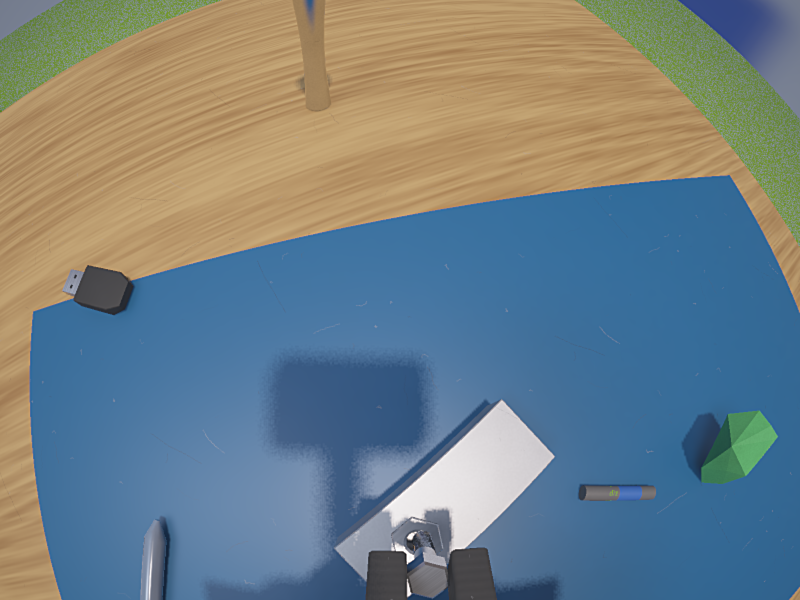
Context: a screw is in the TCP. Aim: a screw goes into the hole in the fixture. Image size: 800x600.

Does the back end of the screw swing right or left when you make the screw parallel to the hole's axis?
Right
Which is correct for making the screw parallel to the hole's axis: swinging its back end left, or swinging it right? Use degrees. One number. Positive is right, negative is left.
4
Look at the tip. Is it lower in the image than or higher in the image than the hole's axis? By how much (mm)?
3 mm higher
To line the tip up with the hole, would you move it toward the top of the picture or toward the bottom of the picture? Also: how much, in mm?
3 mm down
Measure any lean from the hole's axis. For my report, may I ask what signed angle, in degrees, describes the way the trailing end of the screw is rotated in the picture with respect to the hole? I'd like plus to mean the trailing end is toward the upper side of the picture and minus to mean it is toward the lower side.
-11°
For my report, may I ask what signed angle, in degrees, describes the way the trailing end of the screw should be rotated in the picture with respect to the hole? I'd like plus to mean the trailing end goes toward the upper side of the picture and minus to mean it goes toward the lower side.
+11°
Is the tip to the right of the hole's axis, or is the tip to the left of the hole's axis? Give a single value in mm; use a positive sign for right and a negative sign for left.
0
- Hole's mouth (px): (417, 542)
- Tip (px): (422, 539)
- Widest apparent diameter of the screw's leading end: 20 px
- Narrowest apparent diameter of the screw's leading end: 17 px
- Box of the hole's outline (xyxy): [406, 532, 428, 552]
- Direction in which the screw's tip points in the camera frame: [0.00, 0.20, 0.98]
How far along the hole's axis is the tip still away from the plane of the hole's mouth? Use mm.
Hard to tell when looking along the axis: probably 0 to 13 mm. A look from the side would settle it.
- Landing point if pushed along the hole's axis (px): (418, 533)
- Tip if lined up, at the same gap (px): (421, 549)
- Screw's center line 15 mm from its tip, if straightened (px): (429, 550)
